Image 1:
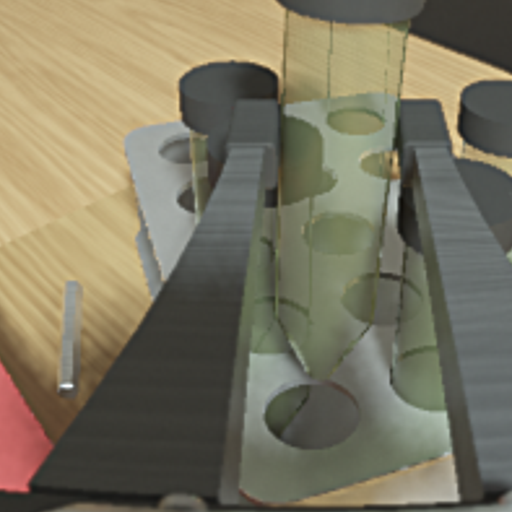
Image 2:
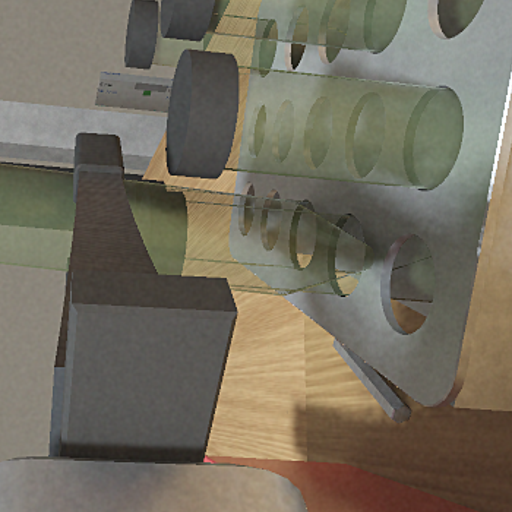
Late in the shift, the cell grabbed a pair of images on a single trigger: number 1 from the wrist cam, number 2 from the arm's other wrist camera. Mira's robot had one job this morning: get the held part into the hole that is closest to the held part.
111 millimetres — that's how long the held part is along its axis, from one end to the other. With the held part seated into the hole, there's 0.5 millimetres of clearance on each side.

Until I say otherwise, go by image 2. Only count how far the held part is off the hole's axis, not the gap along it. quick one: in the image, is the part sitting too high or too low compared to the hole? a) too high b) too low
a

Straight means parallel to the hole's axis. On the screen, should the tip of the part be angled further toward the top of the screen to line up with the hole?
Yes

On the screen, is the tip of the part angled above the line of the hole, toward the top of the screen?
No

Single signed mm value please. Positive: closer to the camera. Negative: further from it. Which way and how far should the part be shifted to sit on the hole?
5
